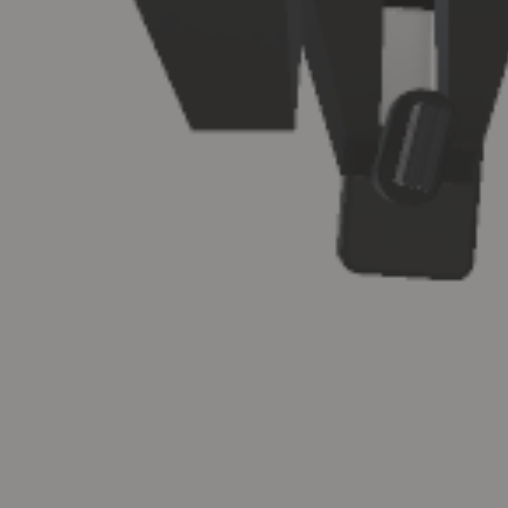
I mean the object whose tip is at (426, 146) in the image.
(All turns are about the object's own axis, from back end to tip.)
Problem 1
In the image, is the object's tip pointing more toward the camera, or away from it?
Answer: toward
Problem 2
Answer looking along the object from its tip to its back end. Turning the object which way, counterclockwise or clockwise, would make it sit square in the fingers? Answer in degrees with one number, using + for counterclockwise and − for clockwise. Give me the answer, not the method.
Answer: 10
